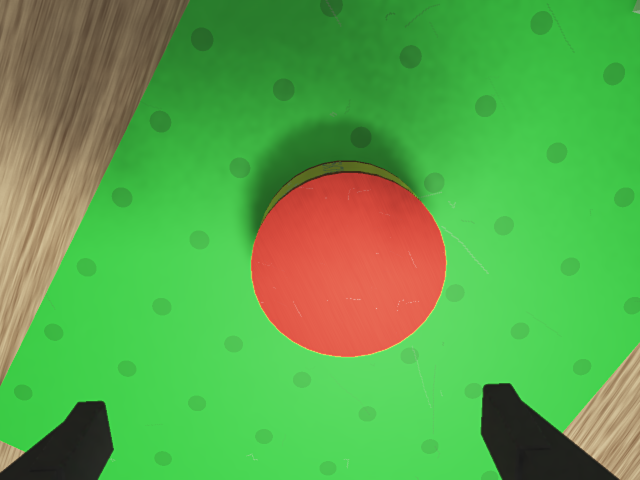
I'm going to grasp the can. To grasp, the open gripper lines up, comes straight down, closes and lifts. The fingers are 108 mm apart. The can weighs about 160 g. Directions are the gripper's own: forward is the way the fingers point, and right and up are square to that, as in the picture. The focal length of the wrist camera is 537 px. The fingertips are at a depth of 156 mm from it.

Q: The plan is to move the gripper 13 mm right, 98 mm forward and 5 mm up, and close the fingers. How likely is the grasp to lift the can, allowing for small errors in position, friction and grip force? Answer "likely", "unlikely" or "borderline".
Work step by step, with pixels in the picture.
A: Open fingertips: (213, 282) and (447, 272)
Their height above the table: 22 mm
Way in: clear.
The fingers overlap it by 13 mm from their tips.
Width at the pads: 84 mm
Once gripped, the pads press on it head-on.
Weight: about 160 g
Center of mass: (346, 256), 8 mm horizontally from the middle of where it's gripped
The pads can hold that.
Answer: likely

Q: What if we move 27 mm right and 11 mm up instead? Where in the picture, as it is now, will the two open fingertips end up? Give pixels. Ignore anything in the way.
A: (199, 388) and (578, 371)

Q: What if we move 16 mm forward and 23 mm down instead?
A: (138, 455) and (463, 441)

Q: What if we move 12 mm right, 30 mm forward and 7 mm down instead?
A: (180, 387) and (489, 373)

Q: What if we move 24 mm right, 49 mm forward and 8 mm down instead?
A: (223, 360) and (505, 347)
